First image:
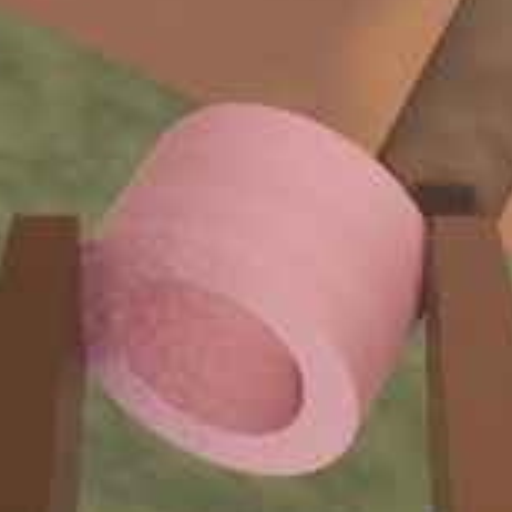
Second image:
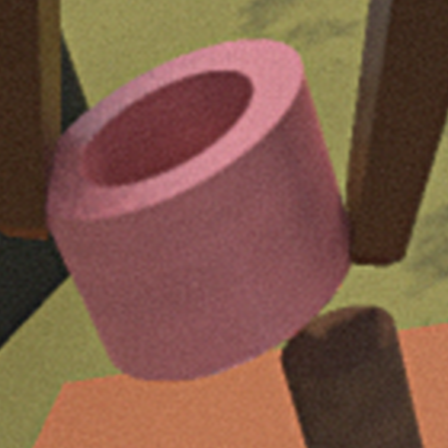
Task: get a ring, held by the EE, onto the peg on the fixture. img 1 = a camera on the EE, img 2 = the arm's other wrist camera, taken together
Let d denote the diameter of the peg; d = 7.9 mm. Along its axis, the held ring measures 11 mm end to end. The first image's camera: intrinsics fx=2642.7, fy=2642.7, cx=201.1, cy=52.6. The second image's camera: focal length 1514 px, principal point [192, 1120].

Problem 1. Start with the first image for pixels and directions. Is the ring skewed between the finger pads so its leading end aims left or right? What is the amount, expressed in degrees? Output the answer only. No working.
right, 25°

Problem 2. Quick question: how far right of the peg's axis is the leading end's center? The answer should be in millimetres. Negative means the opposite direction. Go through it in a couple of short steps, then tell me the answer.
Leading end at [294, 221], peg at [426, 209]
Gap along the axis ≈ 4.5 mm
Pushed straight on, it lands at [324, 168]
Its miss has a component of 109.4 px left
Scale that way ≈ 17.8 px/mm
Offset = 109.4 / 17.8 = 6.1 mm
So: -6.1

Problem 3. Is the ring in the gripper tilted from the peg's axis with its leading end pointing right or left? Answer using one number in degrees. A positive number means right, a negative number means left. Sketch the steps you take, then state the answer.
Leading end at [294, 221]
10 mm back along its center line: [215, 346]
If it were straight, that would be at [223, 349]
The difference has a component of 9.1 px left
At about 18.9 px/mm, that's 9.1 / 18.9 = 0.5 mm
Its back end leans asin(0.5 / 10) = 3° that way, so its leading end points right
So: 3
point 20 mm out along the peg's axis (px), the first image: [293, 471]
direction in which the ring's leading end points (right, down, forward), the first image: [0.44, -0.62, 0.65]
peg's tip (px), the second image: [337, 341]
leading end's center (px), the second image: [228, 297]
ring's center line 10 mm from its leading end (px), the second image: [170, 143]
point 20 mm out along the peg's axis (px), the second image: [249, 10]
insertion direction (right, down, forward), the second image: [0.32, 0.52, 0.79]
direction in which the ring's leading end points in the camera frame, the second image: [0.37, 0.51, 0.78]
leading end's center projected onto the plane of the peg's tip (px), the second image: [248, 360]

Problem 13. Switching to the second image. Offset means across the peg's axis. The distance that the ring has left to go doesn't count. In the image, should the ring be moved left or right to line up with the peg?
Right

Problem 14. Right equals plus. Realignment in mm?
5.9 mm
